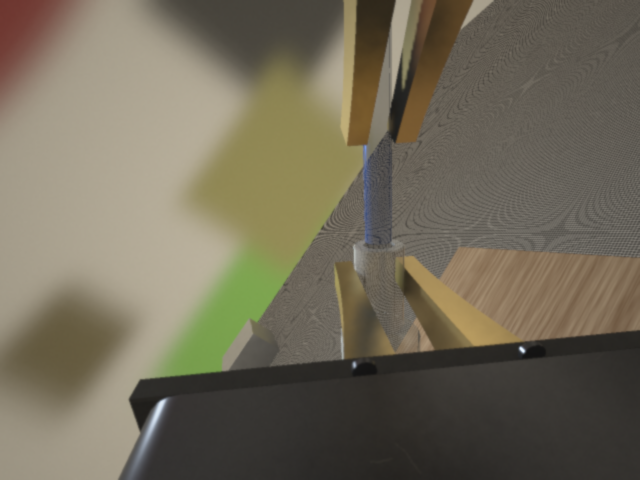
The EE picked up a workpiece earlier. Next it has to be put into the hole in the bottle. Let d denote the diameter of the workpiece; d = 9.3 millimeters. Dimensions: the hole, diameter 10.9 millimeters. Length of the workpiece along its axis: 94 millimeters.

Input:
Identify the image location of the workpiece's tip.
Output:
(378, 241)

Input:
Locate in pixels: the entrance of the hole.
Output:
(378, 244)

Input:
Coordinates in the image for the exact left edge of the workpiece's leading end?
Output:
(365, 241)

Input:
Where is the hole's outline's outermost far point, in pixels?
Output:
(378, 240)

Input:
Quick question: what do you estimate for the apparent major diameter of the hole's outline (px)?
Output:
31 px

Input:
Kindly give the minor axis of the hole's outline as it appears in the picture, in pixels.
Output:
9 px

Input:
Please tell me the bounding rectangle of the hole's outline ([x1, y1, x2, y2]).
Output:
[363, 240, 394, 249]

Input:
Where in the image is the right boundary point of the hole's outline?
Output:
(394, 244)

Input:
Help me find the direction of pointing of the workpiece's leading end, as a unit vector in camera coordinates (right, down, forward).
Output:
[0.06, 0.96, 0.26]

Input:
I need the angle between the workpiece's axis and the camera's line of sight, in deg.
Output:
74°

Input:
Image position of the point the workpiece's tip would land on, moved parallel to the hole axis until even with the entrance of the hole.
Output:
(378, 244)

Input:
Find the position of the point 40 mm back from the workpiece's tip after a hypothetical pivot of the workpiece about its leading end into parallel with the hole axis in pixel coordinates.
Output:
(376, 121)

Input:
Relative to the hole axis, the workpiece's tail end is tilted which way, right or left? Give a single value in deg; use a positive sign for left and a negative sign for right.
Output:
0

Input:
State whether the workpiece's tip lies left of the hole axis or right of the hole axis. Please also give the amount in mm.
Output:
Left, 0.1 mm
